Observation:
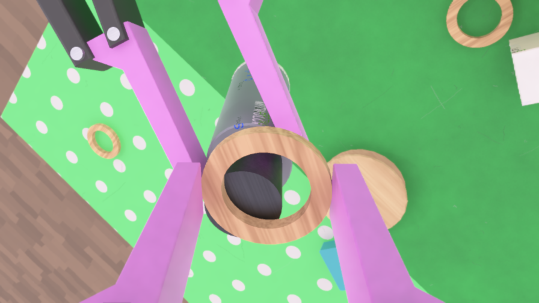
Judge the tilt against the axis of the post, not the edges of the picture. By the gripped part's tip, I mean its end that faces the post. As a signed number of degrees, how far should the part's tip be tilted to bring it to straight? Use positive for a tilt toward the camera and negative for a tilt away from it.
-2.2°

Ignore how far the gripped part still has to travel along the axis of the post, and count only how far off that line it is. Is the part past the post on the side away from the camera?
No

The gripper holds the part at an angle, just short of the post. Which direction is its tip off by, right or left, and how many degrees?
Right, 3.2 degrees

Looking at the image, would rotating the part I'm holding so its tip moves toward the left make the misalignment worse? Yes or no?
No

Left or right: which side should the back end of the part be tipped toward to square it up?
Right

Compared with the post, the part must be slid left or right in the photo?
Left
